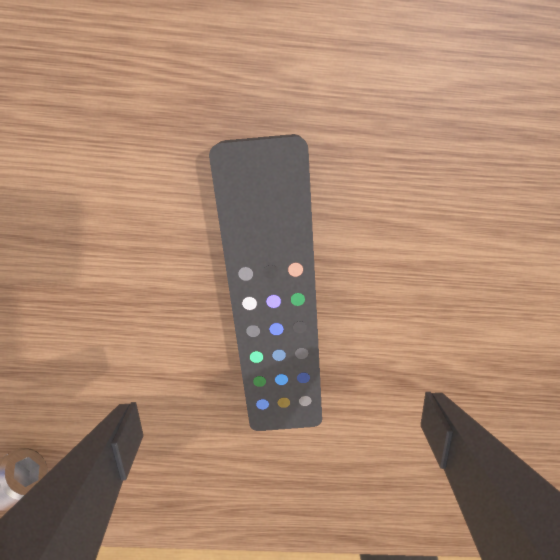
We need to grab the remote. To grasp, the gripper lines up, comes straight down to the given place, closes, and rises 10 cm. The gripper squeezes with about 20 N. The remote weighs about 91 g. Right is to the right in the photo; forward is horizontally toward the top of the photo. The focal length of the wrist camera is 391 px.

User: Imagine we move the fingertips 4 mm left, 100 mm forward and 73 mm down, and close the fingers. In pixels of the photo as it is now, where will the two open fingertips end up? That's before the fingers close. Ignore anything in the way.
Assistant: [151, 112] and [387, 105]

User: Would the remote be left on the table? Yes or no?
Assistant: Yes

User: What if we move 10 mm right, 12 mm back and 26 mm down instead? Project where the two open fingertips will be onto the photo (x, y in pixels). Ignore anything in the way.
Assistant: [185, 395] and [418, 387]

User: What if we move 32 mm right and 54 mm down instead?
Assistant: [241, 335] and [448, 328]
